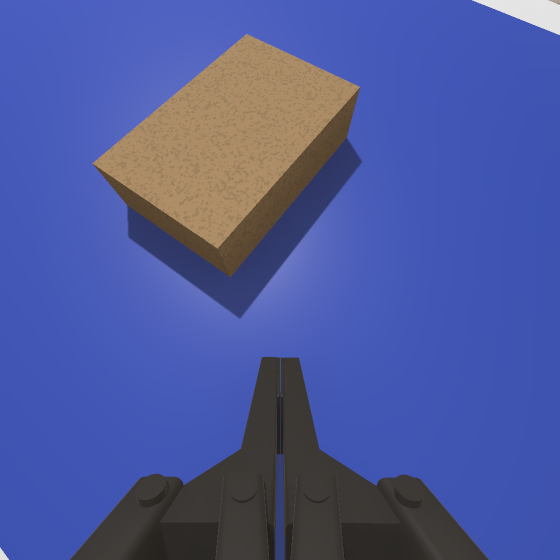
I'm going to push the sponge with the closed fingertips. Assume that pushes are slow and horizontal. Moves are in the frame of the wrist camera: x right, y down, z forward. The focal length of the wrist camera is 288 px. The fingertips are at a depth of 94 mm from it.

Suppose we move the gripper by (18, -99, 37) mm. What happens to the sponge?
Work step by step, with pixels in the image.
The push goes from (280, 382) to (319, 136).
In the image, it goes mostly up.
The center of mass is at (238, 148). Projected to the push's height, it's at (240, 154).
The push's line passes right of the center of mass.
Pushing up, right of the center of mass, turns it counterclockwise.
Answer: It slides, and turns counterclockwise by about 15° (seen from above).
